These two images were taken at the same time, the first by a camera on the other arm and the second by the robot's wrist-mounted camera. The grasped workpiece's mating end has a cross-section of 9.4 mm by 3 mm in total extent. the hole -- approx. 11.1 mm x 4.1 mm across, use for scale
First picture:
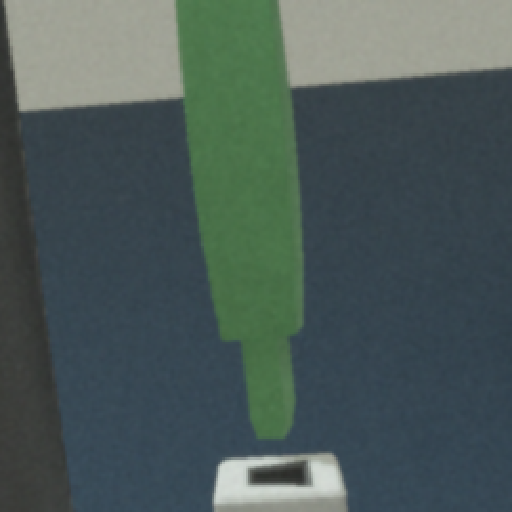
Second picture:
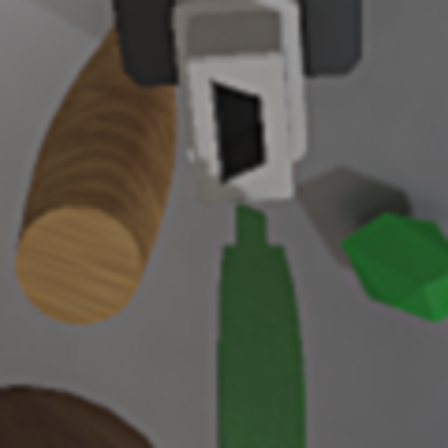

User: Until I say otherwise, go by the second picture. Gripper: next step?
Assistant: Tilt the grasped workpiece's tail end 3° left, pivoting on its leading end. Twist it 6° counterclockwise, as seen from its tail end. Shift the grasped workpiece 1.1 mm left and 10.9 mm closer to the camera. Then push it straight in.
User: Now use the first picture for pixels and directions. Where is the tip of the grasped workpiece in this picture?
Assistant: [274, 432]
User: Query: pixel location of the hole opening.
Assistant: [278, 474]
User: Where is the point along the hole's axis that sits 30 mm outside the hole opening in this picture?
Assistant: [254, 60]
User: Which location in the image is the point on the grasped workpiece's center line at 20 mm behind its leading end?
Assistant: [248, 183]
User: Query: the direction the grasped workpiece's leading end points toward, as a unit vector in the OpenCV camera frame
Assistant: [0.10, 0.96, 0.27]
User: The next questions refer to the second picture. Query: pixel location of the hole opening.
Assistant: [239, 131]
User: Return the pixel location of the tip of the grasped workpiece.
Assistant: [249, 231]
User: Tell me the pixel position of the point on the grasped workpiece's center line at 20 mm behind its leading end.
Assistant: [257, 356]
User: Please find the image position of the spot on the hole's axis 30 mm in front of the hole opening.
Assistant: [234, 319]
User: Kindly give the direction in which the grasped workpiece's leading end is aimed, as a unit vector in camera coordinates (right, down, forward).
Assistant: [-0.01, -0.52, 0.86]
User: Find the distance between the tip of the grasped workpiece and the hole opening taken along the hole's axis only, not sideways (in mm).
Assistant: 1.6
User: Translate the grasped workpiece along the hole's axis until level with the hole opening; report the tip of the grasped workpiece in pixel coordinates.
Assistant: [249, 222]
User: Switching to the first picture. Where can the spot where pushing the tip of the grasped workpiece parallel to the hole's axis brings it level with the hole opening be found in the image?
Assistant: [275, 451]
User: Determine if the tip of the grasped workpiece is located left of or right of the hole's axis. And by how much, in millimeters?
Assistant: 0.1 mm left
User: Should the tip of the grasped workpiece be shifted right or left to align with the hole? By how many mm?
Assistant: 0.1 mm right
